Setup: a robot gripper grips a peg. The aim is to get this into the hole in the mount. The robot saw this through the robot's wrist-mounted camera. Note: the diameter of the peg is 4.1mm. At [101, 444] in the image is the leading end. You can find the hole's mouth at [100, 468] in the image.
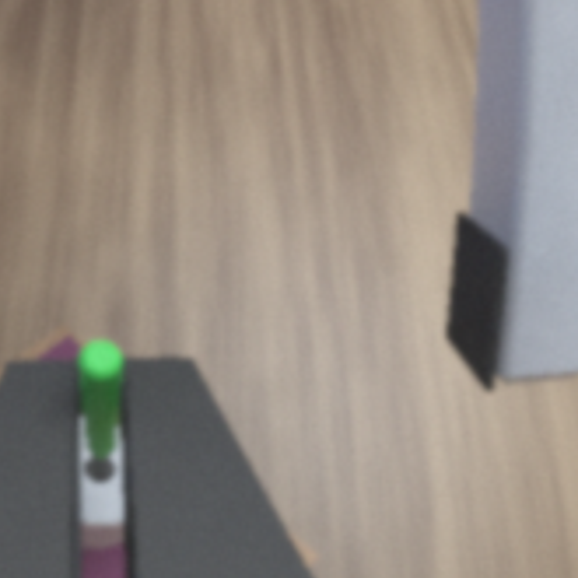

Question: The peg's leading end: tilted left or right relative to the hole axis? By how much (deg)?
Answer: Right, 4°
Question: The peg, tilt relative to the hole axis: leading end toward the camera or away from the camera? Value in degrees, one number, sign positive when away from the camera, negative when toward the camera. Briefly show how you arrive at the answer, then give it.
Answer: Leading end at [101, 444]
30 mm back along its center line: [100, 367]
If it were straight, that would be at [132, 333]
The difference has a component of 38.8 px toward the camera
At about 8.26 px/mm, that's 38.8 / 8.26 = 4.7 mm
Its top leans asin(4.7 / 30) = 9° that way, so its leading end points away from the camera
Answer: 9
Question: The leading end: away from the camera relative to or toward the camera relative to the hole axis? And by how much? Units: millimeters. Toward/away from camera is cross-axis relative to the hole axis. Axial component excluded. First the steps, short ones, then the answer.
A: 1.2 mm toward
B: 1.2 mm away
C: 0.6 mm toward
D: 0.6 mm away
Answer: Leading end at [101, 444], hole at [100, 468]
Gap along the axis ≈ 11.0 mm
Pushed straight in, it lands at [92, 474]
Its miss has a component of 7.6 px toward the camera
Scale that way ≈ 6.44 px/mm
Offset = 7.6 / 6.44 = 1.2 mm
Answer: A
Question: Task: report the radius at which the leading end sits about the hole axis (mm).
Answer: 1.4 mm
